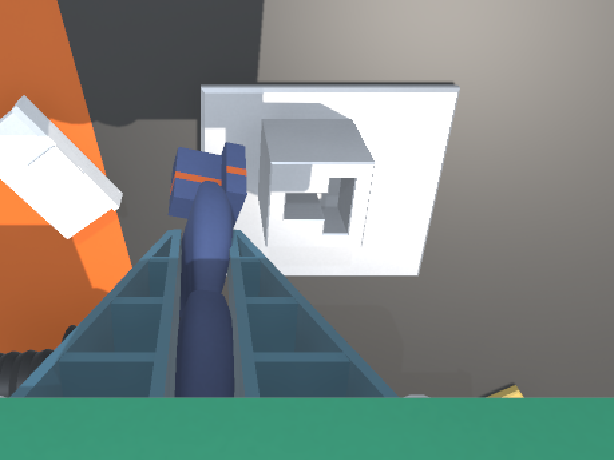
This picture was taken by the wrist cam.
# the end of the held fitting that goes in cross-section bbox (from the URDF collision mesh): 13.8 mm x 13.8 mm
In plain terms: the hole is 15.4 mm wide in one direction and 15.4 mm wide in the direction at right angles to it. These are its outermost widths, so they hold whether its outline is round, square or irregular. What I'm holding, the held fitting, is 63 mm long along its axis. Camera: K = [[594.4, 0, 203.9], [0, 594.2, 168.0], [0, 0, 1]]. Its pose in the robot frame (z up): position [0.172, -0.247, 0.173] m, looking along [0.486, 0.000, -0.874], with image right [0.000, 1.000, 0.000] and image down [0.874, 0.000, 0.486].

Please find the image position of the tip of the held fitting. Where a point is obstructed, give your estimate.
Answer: (206, 161)

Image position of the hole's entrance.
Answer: (318, 207)

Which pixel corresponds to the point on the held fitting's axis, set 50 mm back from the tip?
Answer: (198, 372)

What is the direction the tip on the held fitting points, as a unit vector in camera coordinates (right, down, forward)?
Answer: [0.03, -0.67, 0.74]

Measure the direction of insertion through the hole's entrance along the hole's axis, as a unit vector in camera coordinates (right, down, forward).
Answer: [0.00, -0.49, 0.87]

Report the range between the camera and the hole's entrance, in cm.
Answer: 14.1 cm

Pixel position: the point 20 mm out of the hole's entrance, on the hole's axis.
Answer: (334, 260)

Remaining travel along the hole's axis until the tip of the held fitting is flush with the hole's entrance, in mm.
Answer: 1.8 mm

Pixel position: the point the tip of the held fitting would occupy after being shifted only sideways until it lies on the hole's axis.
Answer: (319, 211)

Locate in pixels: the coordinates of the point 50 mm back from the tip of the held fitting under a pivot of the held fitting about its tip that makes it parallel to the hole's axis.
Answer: (207, 324)

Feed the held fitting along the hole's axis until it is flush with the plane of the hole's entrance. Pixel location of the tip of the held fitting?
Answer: (206, 157)

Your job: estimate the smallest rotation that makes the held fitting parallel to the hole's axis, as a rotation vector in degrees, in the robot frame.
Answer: [-1, -13, 0]

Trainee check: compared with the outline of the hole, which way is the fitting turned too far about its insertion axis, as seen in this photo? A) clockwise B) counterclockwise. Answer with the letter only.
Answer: A

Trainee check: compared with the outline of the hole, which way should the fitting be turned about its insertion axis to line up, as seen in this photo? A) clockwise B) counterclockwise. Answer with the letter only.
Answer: B

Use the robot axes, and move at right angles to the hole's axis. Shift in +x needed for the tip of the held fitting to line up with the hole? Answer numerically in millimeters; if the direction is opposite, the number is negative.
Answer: 13.0

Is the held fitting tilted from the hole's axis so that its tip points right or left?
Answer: right

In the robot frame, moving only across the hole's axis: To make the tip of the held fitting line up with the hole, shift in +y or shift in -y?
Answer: +y

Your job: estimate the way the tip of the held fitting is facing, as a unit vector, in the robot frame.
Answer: [-0.23, 0.03, -0.97]

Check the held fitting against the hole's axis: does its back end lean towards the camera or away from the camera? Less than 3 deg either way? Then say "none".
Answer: away

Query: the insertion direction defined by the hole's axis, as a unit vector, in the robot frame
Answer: [0.00, 0.00, -1.00]

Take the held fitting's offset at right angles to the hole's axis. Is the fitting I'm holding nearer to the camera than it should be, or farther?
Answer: It's nearer than it should be.
